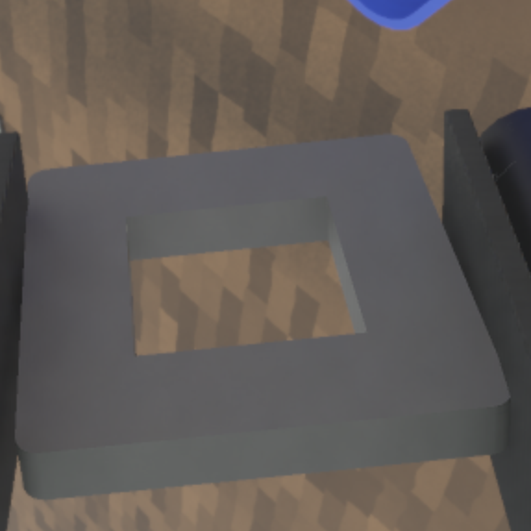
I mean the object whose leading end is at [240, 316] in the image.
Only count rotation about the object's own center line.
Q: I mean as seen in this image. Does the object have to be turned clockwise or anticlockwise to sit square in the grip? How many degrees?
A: clockwise, 4°
